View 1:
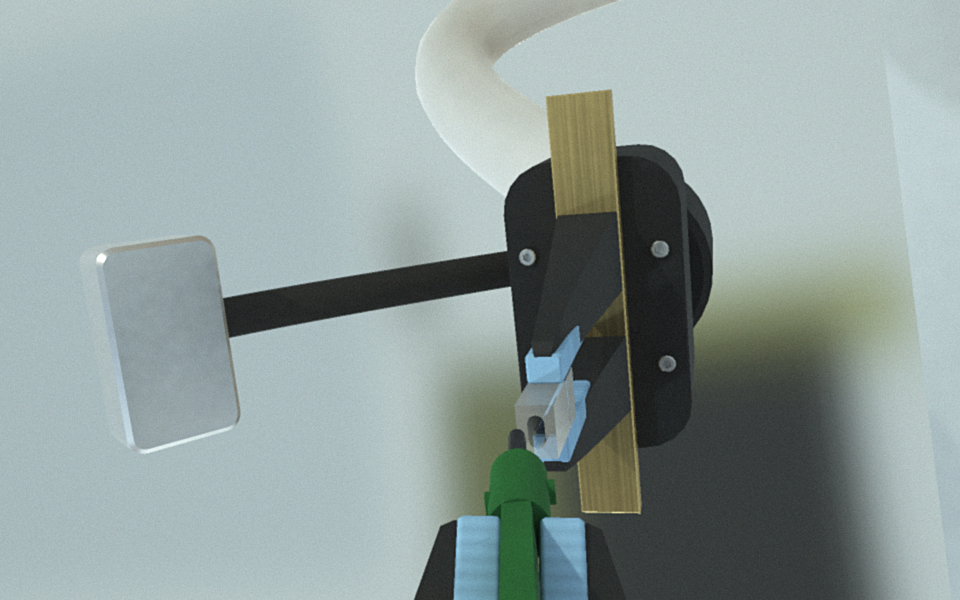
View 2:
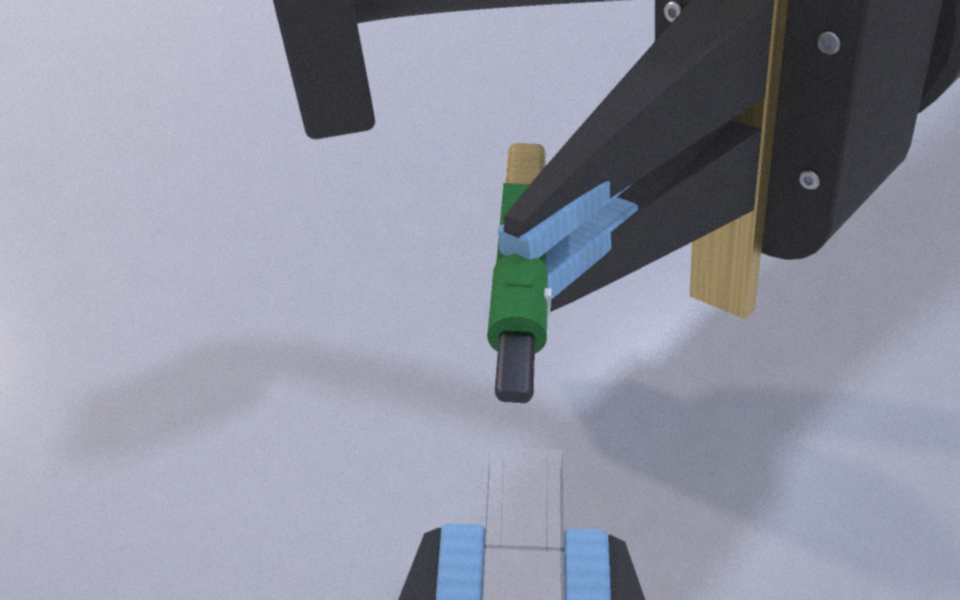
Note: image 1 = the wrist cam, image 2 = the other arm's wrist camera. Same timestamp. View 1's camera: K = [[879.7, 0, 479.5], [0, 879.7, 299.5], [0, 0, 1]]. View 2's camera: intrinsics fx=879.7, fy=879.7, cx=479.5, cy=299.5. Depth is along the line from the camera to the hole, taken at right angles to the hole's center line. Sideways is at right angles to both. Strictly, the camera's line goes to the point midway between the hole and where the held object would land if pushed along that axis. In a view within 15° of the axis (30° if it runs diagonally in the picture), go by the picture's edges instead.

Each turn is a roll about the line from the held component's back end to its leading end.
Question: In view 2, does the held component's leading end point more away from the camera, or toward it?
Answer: Toward

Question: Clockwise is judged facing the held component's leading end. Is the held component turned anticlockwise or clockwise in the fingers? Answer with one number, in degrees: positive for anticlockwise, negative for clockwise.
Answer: -8

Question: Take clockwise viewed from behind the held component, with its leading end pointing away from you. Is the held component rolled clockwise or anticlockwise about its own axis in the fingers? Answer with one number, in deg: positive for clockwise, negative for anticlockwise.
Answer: -8
